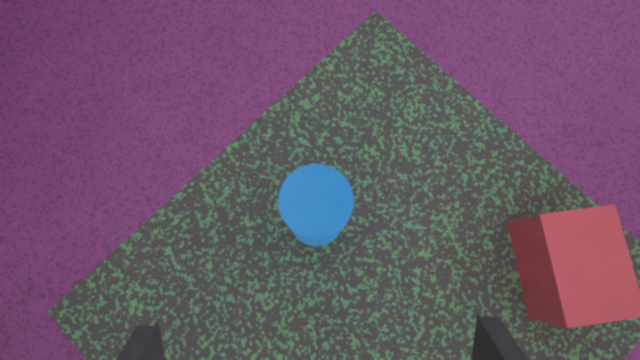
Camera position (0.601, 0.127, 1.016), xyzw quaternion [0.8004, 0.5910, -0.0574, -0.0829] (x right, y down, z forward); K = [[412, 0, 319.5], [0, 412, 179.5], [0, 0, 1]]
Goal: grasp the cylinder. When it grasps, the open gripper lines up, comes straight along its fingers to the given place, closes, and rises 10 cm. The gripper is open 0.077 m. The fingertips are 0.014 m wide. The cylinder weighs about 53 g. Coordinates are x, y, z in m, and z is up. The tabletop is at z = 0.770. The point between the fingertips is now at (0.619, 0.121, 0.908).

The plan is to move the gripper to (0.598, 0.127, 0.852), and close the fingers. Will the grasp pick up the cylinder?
No
